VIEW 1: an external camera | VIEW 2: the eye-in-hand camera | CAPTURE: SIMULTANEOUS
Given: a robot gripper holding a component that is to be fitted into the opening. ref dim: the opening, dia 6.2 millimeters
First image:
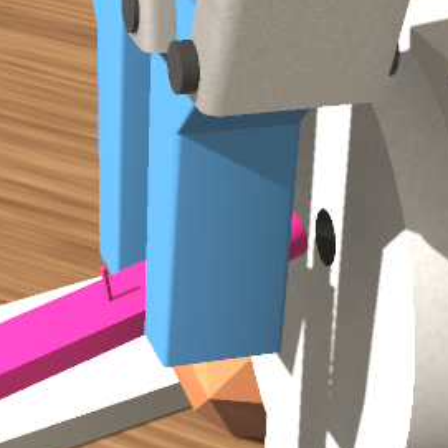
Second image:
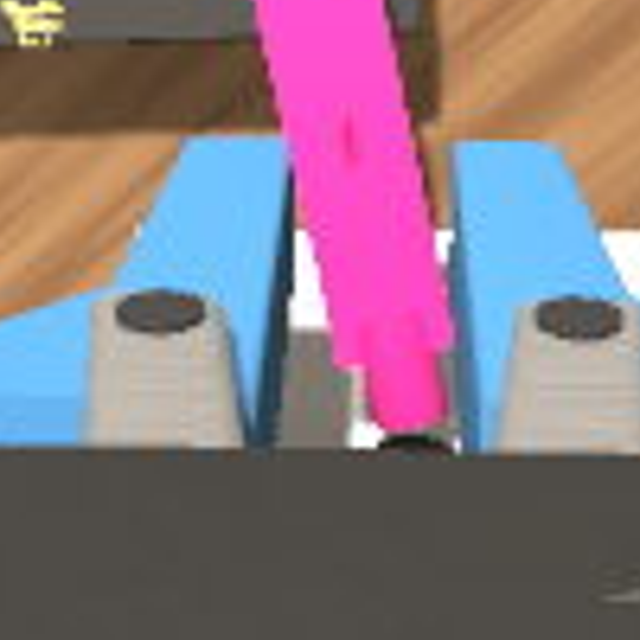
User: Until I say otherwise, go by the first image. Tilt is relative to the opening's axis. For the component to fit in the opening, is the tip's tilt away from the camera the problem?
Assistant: Yes
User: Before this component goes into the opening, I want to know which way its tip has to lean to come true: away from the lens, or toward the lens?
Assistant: Toward the lens
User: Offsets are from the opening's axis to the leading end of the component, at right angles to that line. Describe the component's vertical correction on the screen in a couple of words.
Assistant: Move it down
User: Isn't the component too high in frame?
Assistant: Yes
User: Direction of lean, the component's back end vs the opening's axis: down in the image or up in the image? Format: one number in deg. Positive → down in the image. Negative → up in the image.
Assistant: 16
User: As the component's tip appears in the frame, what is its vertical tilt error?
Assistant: Tip tilted up
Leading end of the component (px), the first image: (294,231)
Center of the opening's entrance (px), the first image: (325,237)
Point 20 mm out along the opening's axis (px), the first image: (145,256)
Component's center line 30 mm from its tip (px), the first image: (43,341)
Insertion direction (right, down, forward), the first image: [0.95, -0.08, 0.30]
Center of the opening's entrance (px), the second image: (412,455)
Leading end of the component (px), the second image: (411,417)
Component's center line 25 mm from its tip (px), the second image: (334,69)
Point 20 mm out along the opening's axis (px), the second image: (419,194)
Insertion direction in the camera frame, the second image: [-0.02, 0.92, 0.39]
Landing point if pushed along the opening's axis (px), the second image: (410,464)
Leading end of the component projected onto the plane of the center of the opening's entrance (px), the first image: (326,227)
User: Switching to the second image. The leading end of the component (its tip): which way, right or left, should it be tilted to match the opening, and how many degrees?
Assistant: Left, 13°
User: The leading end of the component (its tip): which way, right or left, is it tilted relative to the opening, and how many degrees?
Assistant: Right, 13°
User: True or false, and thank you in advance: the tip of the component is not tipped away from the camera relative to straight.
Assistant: True
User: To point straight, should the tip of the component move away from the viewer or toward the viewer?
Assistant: away
